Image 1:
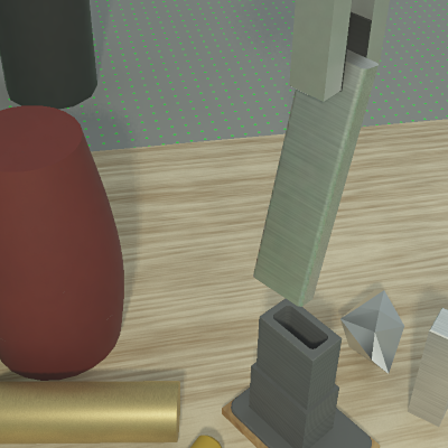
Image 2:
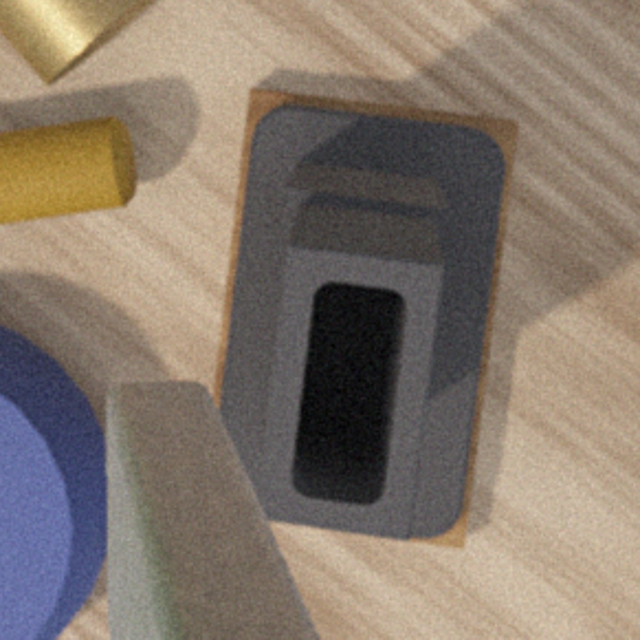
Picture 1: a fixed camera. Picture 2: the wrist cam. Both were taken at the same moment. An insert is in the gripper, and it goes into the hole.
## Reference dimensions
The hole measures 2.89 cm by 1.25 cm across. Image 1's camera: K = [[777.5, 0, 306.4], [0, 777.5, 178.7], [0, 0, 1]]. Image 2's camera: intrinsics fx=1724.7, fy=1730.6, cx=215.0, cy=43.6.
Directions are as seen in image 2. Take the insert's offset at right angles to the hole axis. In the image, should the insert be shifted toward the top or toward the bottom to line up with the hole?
Toward the top

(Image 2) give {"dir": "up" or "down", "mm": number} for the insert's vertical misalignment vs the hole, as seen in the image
{"dir": "down", "mm": 1.6}

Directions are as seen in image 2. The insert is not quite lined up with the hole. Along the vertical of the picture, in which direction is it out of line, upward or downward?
Downward

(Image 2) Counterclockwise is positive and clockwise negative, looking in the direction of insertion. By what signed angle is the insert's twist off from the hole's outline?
+7°

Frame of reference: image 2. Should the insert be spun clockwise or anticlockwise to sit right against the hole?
clockwise

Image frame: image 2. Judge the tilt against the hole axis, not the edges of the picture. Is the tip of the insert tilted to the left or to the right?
The tip is tilted to the left.

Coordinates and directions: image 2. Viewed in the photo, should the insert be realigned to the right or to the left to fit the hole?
Right

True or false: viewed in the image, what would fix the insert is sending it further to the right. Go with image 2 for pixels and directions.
True
